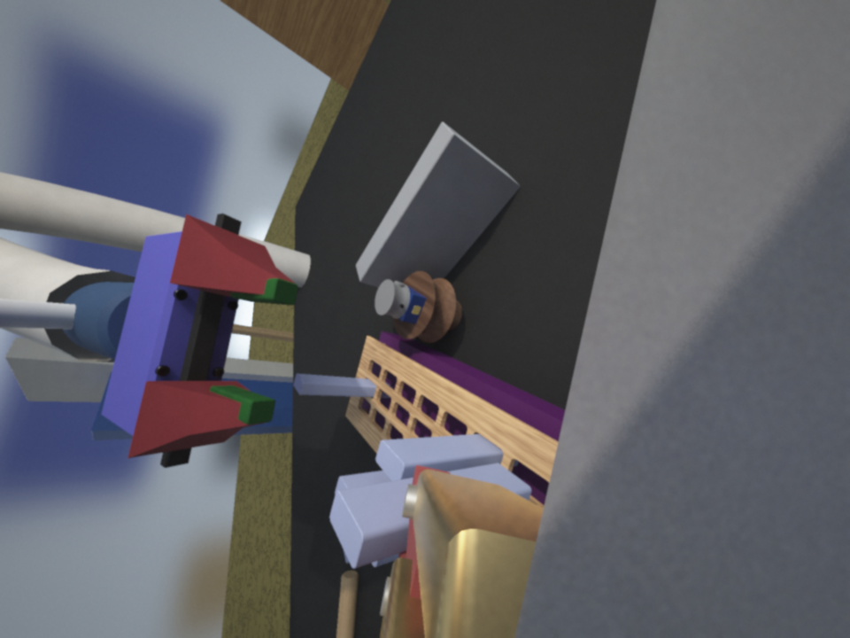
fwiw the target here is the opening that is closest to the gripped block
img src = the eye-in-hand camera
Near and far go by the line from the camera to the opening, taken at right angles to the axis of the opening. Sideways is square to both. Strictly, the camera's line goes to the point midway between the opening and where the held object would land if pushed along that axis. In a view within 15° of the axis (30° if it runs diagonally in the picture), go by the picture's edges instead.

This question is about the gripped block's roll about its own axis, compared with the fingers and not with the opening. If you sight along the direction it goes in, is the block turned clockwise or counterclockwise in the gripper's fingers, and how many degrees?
Clockwise, 5 degrees

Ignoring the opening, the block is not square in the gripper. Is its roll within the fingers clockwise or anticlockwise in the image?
Clockwise

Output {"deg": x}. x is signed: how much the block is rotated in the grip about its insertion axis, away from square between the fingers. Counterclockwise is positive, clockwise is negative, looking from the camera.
{"deg": -5}
